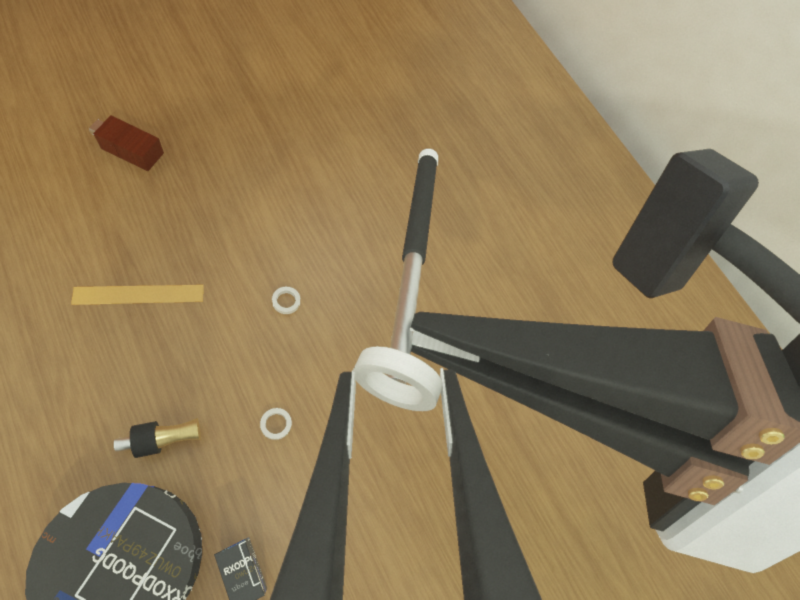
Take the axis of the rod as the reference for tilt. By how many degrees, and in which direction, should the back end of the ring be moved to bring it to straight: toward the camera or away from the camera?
14°, toward the camera
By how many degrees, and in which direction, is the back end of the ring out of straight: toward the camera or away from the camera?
14°, away from the camera
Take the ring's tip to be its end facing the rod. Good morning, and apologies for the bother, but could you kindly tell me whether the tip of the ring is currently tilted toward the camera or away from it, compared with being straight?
Toward
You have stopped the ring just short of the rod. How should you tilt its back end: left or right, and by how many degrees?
Right, 14°
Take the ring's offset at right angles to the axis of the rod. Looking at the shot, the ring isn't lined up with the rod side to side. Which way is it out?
Right
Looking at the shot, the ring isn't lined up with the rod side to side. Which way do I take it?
Left
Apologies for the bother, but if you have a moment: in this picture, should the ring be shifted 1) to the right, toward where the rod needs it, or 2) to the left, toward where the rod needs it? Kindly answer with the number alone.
2
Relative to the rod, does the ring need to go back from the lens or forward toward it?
Back from the lens, 12.2 mm.
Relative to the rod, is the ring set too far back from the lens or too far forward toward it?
Too far forward toward the lens, 12.2 mm.
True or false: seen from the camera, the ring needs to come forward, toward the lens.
False
